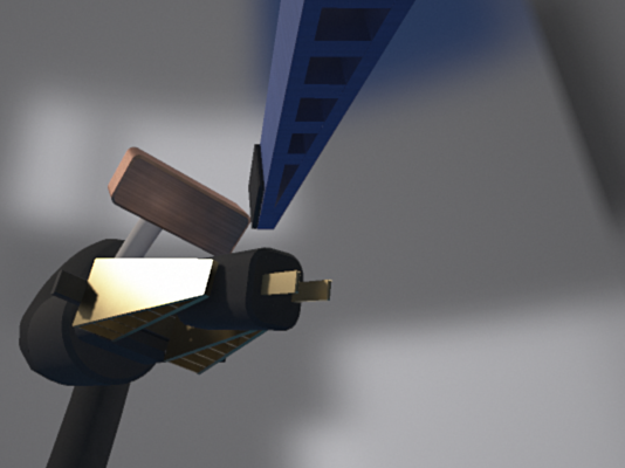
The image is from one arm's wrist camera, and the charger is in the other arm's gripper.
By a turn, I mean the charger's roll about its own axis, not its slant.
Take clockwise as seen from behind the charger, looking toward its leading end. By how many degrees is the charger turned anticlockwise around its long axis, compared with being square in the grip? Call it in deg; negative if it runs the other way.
-12
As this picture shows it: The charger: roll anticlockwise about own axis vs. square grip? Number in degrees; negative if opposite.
12
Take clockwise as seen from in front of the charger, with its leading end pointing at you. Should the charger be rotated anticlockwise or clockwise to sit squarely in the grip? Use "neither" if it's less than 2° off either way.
Clockwise
